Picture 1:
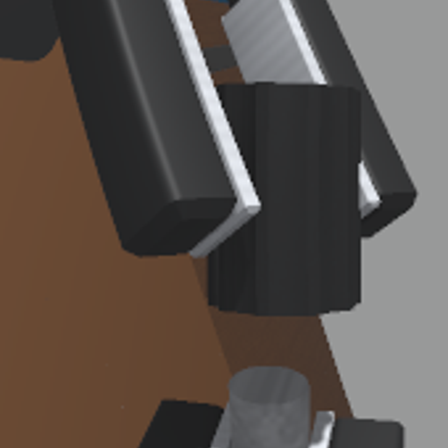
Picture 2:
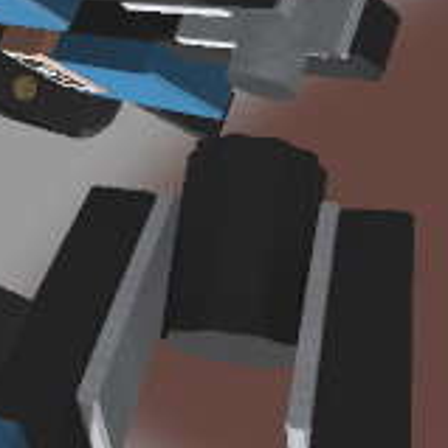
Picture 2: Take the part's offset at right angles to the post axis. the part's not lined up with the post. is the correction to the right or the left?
to the left
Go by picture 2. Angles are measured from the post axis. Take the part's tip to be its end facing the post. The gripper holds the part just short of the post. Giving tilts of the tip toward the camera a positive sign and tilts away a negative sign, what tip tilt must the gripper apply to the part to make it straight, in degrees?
+13°
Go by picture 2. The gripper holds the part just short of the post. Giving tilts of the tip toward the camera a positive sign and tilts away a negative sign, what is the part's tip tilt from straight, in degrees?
-13°
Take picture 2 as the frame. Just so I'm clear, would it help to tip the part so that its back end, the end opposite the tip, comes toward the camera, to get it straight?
No
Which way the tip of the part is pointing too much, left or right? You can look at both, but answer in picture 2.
It points too much to the left.
